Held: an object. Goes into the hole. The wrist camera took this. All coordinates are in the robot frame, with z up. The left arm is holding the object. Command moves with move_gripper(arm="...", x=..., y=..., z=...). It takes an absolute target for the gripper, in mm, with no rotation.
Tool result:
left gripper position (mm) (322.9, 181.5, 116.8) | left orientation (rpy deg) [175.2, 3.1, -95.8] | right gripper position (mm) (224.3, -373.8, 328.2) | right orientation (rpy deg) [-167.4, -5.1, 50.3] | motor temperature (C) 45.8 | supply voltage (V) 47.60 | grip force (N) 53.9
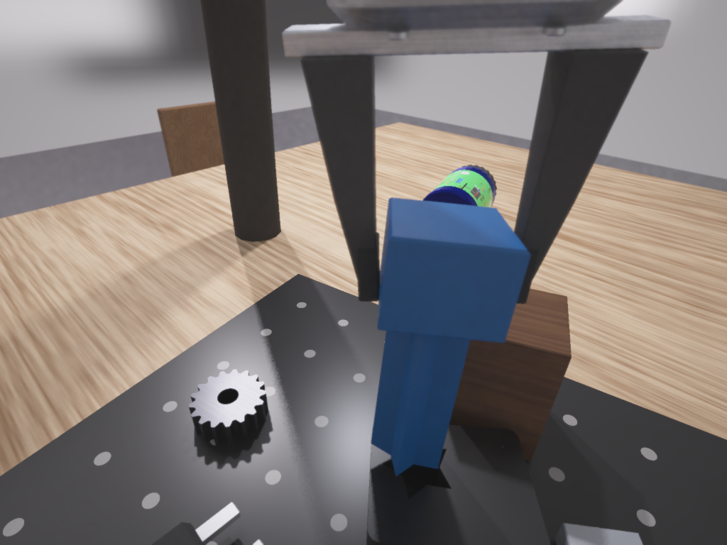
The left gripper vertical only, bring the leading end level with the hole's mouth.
move_gripper(arm="left", x=322.9, y=181.5, z=108.9)
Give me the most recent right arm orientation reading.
[-167.4, -5.1, 50.3]
